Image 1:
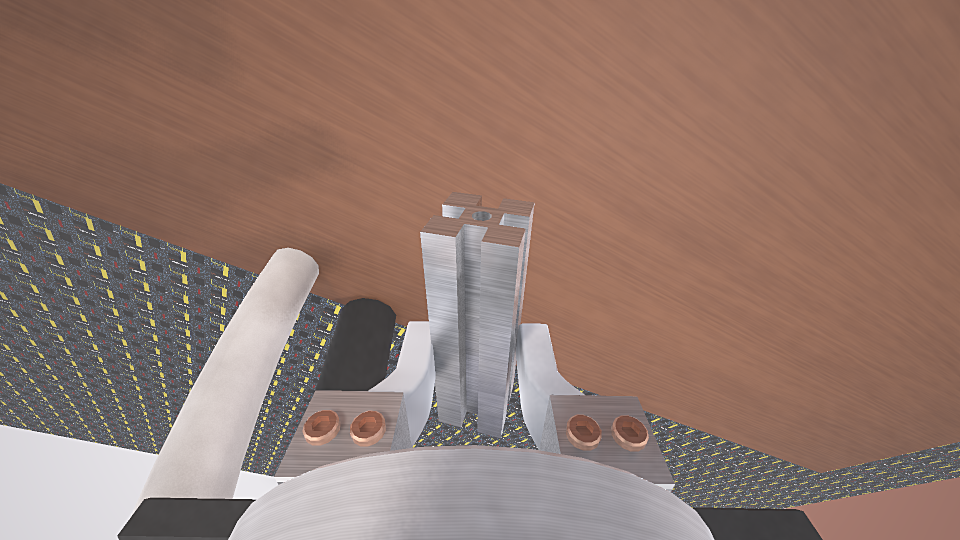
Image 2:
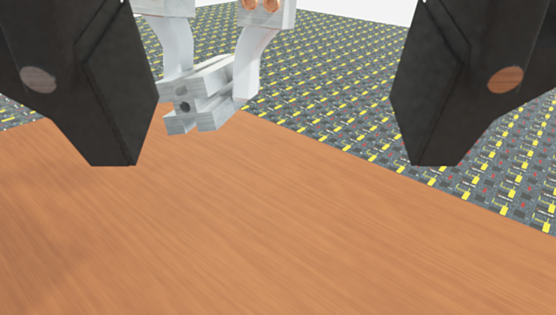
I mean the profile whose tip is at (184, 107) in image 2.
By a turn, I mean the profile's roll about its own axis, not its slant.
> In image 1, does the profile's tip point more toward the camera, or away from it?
Away

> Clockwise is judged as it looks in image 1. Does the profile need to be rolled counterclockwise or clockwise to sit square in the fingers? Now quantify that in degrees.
15° counterclockwise

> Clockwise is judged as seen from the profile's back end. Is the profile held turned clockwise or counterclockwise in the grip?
Clockwise

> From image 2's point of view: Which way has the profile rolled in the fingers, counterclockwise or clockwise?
Counterclockwise
